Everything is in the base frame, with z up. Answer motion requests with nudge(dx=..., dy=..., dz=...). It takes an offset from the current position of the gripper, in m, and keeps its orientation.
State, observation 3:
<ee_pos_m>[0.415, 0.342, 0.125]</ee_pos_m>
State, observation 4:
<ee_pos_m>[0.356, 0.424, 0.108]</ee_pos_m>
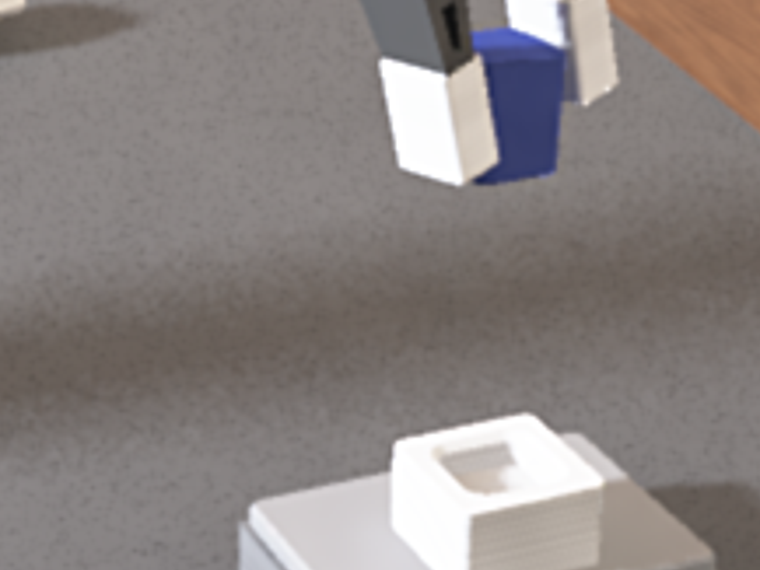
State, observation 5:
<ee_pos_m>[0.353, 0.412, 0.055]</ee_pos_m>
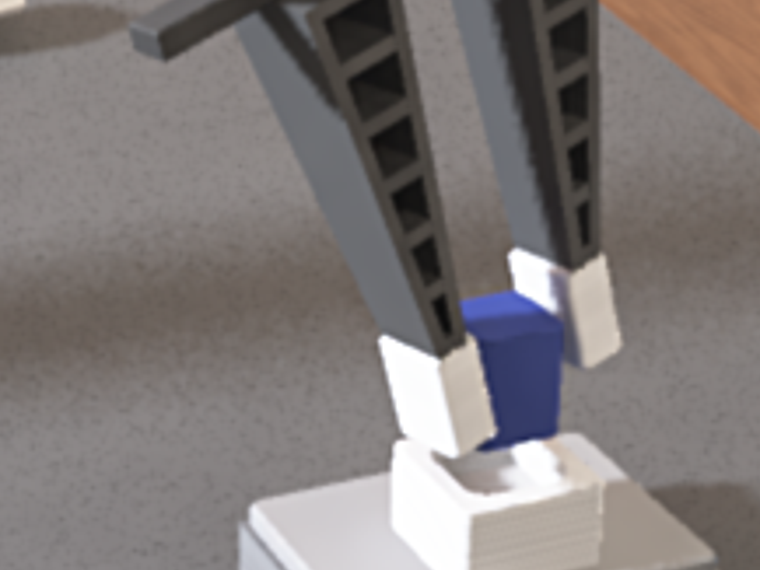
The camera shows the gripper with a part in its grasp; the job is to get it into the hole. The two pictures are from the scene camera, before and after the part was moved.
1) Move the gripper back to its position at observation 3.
nudge(dx=0.062, dy=-0.070, dz=0.070)

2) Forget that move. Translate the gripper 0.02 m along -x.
nudge(dx=-0.020, dy=0.000, dz=0.000)
